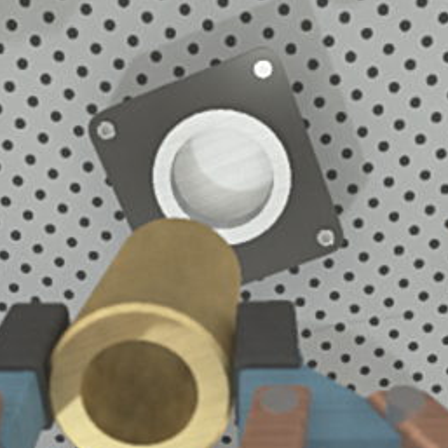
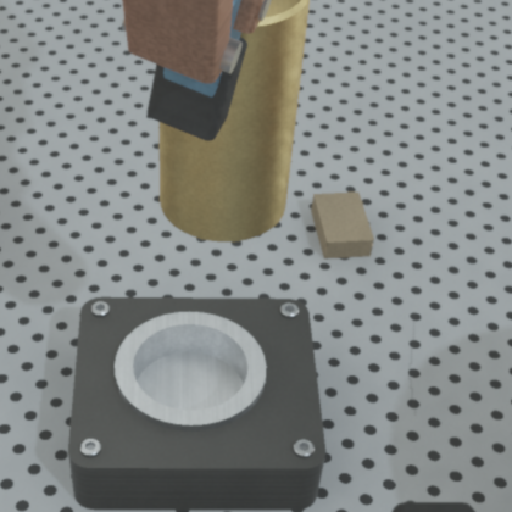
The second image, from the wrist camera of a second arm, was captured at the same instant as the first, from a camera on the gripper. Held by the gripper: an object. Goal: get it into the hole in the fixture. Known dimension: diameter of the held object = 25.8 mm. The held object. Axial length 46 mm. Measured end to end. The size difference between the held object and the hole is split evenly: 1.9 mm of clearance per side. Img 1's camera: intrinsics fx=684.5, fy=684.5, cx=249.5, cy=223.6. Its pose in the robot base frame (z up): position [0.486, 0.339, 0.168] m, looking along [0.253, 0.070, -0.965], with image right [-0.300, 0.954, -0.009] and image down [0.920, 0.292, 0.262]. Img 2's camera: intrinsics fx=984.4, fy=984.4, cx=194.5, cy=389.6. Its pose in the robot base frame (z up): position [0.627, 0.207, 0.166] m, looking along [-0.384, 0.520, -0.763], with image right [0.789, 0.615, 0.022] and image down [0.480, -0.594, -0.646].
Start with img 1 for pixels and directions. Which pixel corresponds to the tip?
(177, 279)

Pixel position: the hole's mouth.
(221, 179)

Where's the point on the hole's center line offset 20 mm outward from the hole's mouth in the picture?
(218, 194)

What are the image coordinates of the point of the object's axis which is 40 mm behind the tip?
(146, 372)

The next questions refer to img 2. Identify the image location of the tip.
(222, 200)

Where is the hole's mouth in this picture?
(190, 365)

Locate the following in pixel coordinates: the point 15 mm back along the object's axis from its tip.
(226, 138)

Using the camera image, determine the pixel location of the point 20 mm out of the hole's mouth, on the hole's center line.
(192, 310)

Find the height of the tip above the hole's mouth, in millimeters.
60.7 mm

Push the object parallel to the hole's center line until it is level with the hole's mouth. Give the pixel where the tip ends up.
(212, 391)

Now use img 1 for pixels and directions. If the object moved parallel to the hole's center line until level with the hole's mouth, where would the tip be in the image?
(200, 207)

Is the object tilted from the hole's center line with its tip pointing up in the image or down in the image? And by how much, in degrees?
0 degrees

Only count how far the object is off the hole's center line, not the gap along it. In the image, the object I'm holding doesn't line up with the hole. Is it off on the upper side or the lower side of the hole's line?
lower

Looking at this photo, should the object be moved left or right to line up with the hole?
It should be moved right.

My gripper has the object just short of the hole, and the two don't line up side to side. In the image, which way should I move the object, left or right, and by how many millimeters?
Right, 6.1 mm
